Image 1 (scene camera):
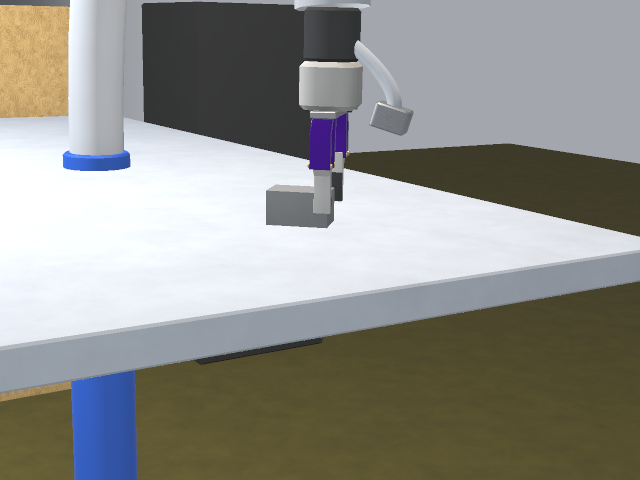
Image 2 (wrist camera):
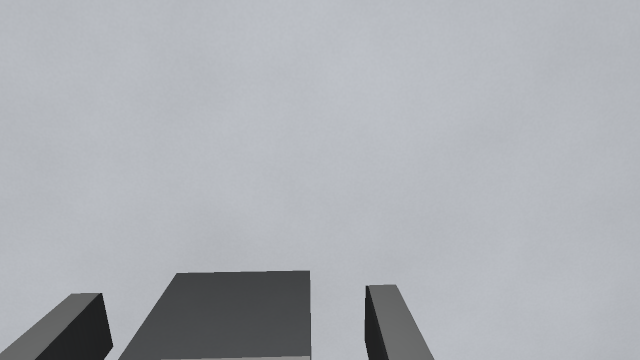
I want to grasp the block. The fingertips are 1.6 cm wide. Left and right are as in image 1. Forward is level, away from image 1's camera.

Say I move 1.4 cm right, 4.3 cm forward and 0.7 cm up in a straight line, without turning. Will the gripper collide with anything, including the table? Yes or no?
Yes
